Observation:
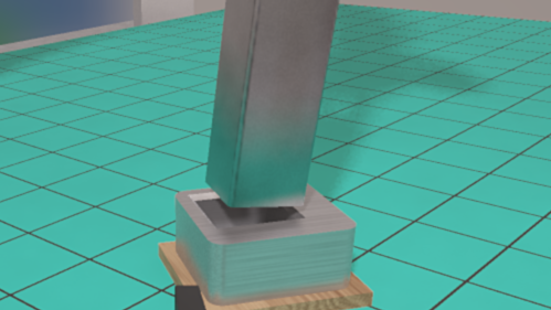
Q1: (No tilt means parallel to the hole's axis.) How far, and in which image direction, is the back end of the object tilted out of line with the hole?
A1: 5° to the right
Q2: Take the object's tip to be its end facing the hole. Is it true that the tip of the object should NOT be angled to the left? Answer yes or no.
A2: yes
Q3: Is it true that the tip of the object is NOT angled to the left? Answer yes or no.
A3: no
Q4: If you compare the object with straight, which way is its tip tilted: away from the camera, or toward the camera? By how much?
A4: Toward the camera, 2 degrees
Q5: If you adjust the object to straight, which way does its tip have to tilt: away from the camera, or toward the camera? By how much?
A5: Away from the camera, 2 degrees
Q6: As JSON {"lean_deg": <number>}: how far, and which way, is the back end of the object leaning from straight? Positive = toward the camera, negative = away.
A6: {"lean_deg": -2}
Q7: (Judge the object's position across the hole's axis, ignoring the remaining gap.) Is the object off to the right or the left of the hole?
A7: It's off to the right.
